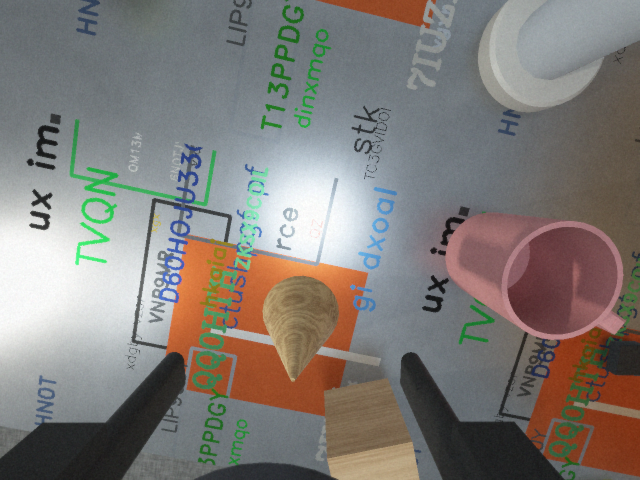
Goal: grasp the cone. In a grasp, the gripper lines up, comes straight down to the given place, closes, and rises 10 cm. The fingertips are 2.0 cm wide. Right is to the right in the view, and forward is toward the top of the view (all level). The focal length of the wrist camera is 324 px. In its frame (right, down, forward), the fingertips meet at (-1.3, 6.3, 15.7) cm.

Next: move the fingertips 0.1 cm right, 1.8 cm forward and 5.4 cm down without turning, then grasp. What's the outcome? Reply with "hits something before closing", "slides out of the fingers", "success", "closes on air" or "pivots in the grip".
closes on air

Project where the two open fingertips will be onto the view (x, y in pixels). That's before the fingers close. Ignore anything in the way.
(218, 298) and (380, 299)
